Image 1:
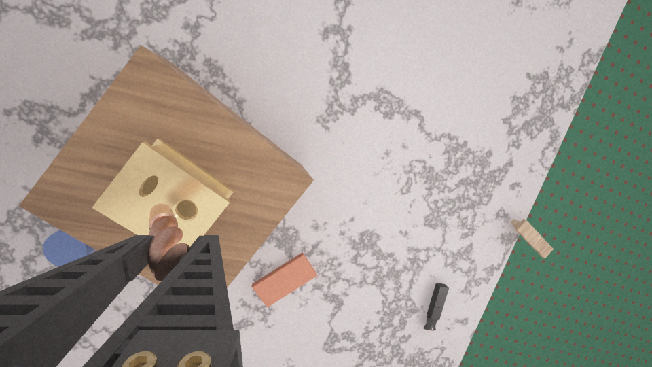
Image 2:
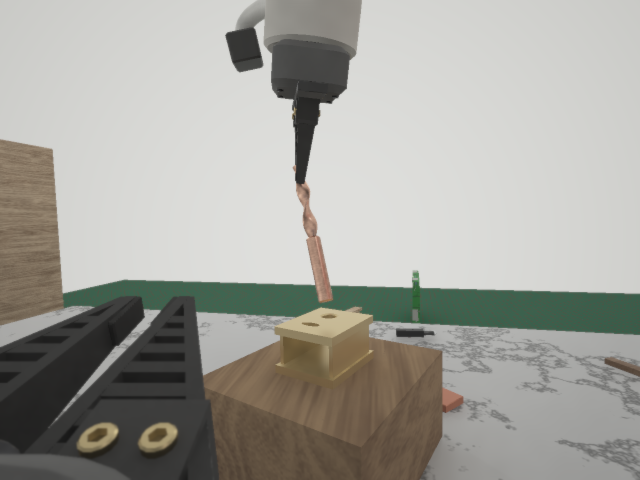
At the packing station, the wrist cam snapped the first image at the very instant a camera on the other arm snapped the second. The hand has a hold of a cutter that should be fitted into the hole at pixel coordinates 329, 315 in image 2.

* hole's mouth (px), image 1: (185, 210)
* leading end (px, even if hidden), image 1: (161, 213)
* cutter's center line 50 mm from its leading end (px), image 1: (163, 225)
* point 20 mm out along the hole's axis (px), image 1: (177, 220)
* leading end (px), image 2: (326, 301)
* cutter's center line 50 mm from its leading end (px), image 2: (313, 239)
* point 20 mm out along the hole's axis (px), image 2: (328, 290)
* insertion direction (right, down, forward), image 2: [0.02, 1.00, 0.06]
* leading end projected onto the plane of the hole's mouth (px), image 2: (326, 319)
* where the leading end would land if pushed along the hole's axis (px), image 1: (167, 206)

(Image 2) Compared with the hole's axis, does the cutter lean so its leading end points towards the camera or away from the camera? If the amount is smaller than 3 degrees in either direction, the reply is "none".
towards

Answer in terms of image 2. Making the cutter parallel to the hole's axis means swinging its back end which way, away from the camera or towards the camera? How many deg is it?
towards, 16 degrees

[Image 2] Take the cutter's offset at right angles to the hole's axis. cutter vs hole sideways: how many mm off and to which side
2 mm, left

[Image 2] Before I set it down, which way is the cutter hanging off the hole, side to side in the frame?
Left

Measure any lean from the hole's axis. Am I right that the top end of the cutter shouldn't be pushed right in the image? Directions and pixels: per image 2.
No

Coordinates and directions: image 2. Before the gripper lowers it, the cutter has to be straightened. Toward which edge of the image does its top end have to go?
Right

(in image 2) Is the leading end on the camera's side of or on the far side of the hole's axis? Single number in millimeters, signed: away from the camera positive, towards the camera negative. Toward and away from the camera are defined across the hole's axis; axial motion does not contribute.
-10

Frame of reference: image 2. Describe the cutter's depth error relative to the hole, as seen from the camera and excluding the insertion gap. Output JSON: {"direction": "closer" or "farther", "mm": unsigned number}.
{"direction": "closer", "mm": 10}

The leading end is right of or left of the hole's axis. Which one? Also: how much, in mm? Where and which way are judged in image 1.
left, 10 mm

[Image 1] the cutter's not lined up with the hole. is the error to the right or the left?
to the left

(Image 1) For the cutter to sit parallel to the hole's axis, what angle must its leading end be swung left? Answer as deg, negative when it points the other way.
-17
